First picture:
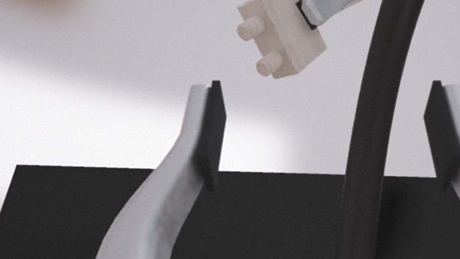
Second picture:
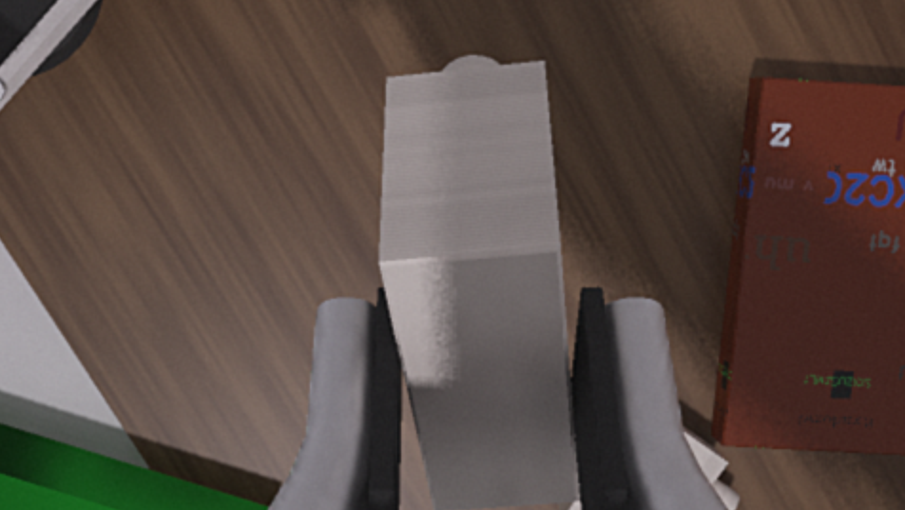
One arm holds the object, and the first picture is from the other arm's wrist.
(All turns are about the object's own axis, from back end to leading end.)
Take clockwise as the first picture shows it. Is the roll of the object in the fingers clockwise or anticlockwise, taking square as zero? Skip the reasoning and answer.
Clockwise
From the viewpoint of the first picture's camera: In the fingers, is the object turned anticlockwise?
No
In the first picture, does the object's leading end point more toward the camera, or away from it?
Toward
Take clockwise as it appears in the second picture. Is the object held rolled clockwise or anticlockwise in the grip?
Anticlockwise
